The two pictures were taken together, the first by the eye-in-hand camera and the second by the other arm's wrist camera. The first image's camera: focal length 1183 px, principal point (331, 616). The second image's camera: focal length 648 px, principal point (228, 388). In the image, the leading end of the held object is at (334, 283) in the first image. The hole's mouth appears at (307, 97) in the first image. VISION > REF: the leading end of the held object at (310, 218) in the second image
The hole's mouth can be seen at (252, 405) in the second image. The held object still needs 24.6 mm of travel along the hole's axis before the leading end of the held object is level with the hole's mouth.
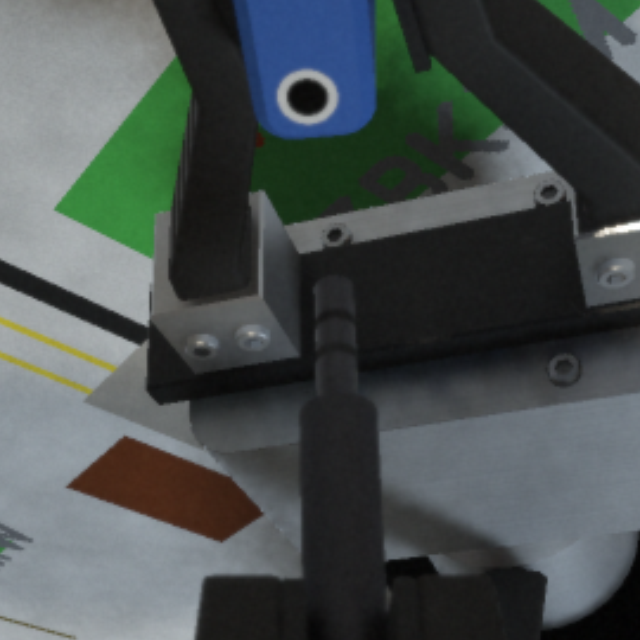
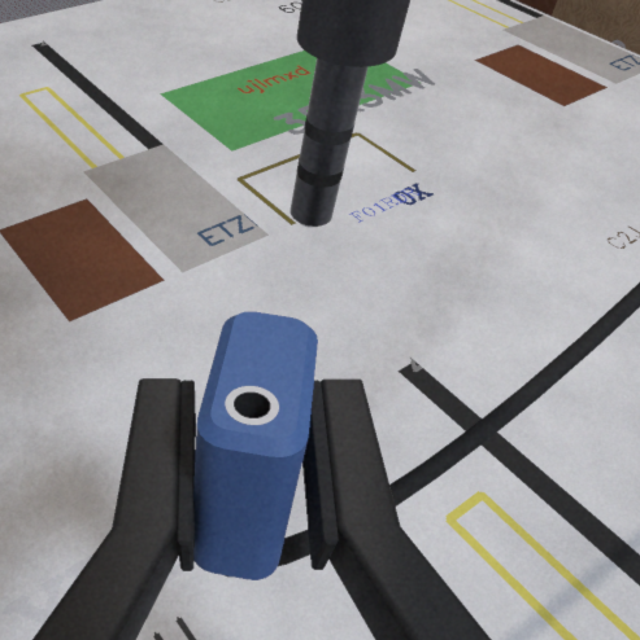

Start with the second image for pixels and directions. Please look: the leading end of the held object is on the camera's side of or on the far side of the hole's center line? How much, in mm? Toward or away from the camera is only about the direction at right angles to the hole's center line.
1.6 mm to the camera's side
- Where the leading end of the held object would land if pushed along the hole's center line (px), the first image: (336, 109)
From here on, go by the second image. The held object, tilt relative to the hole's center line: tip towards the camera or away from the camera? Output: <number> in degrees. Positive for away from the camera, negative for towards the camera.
7
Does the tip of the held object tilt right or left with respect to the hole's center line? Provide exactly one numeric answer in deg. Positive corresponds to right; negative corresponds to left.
-1
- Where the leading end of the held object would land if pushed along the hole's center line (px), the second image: (275, 419)
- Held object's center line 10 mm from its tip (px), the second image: (334, 101)
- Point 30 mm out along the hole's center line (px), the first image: (299, 316)
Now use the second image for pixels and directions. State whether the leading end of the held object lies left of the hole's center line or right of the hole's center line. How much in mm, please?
2.7 mm right
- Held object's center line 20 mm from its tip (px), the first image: (340, 476)
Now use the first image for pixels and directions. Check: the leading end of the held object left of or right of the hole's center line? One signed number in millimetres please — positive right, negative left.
3.0
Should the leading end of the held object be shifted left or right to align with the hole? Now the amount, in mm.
3.0 mm left
